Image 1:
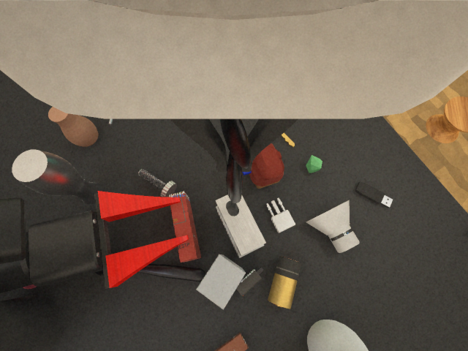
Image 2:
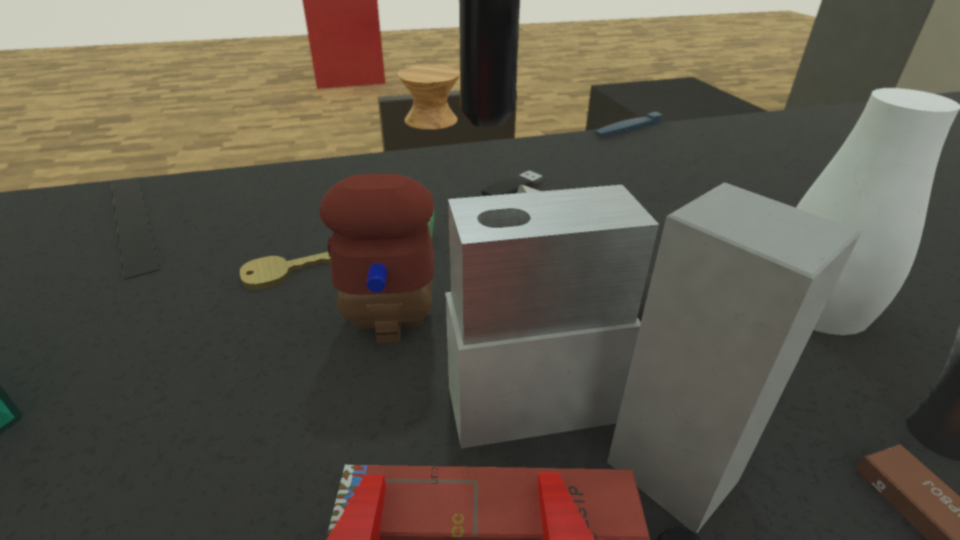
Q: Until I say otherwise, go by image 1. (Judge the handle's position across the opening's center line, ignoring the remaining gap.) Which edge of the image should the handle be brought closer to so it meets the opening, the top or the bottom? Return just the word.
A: bottom
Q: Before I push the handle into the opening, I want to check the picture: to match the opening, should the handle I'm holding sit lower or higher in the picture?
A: lower
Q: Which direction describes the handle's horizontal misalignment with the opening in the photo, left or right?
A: Right
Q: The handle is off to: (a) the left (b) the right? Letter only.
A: b
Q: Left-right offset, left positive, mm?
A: -1.7 mm
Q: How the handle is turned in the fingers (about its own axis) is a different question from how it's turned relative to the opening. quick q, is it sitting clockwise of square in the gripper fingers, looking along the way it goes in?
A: no
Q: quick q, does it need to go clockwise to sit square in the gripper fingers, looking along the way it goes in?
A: yes
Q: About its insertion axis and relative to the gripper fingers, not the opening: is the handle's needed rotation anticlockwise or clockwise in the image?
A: clockwise
